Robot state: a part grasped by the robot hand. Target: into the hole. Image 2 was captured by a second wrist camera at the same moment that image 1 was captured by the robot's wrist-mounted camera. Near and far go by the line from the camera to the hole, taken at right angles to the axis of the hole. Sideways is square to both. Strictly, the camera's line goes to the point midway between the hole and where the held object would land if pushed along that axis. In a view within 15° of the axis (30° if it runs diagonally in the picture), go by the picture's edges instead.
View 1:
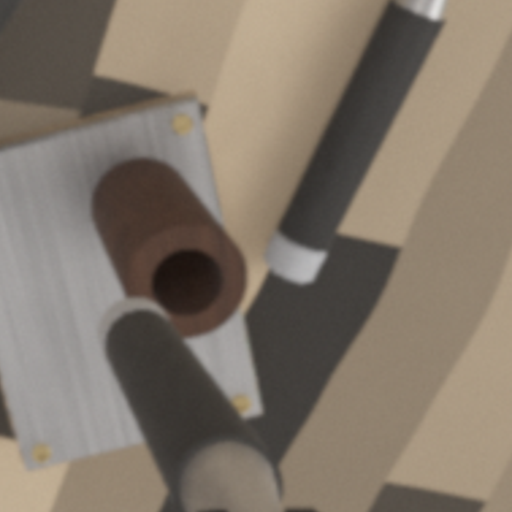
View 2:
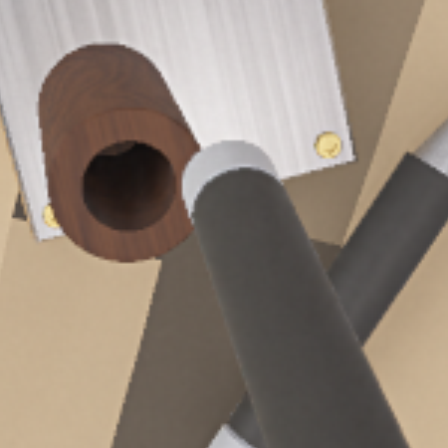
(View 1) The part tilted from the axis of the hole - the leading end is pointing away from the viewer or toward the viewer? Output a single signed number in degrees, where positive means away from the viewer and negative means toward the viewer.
9
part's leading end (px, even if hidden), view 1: (133, 331)
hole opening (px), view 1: (187, 282)
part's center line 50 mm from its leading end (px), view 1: (184, 417)
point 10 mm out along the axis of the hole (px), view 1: (198, 301)
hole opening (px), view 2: (129, 186)
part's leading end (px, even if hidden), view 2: (228, 179)
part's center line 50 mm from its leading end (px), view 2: (305, 371)
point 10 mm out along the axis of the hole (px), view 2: (135, 206)
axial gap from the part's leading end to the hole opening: 12.9 mm
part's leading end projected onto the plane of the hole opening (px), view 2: (214, 156)
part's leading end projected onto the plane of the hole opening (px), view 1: (121, 305)
